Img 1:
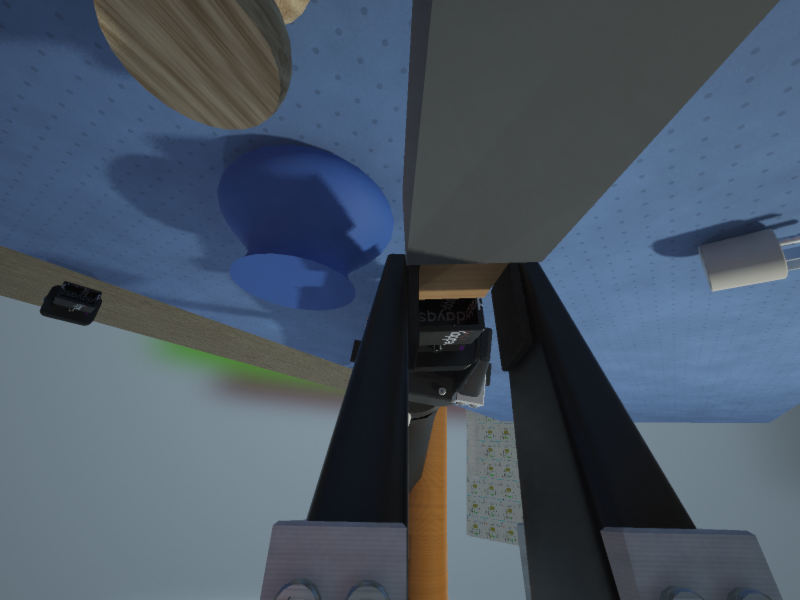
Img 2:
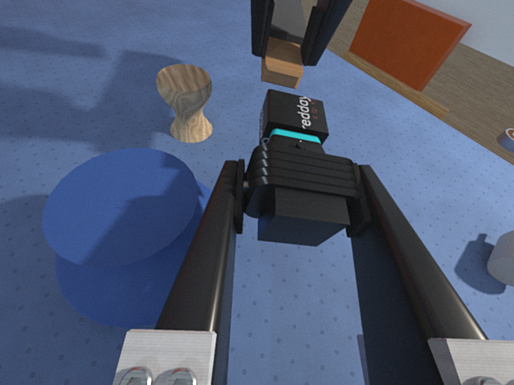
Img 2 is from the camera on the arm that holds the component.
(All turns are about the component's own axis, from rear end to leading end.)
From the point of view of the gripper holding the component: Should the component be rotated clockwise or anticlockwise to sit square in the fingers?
Anticlockwise
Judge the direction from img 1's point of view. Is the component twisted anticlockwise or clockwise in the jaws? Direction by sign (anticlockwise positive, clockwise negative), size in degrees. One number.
12
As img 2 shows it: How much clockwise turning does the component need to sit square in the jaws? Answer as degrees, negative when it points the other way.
-12
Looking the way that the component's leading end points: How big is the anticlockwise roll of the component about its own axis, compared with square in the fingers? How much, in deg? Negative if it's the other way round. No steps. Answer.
-12
